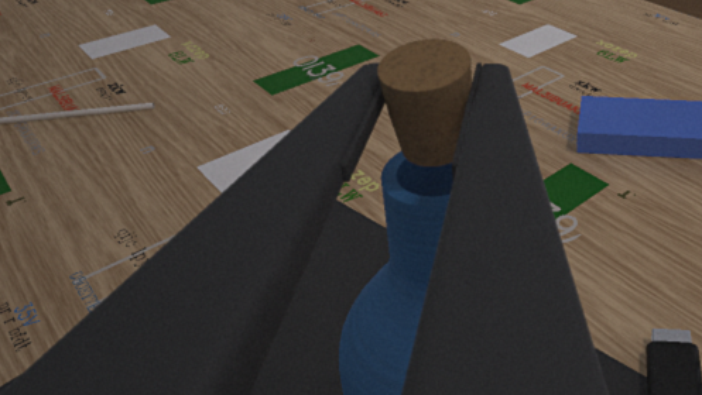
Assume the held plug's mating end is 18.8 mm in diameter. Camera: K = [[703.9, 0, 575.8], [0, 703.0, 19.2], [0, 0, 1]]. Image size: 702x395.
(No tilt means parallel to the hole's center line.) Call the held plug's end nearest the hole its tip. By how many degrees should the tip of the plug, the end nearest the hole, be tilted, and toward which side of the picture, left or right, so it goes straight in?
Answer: 4° to the left
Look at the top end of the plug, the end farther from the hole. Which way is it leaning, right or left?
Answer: Left
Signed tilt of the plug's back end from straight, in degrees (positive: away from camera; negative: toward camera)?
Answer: -7°
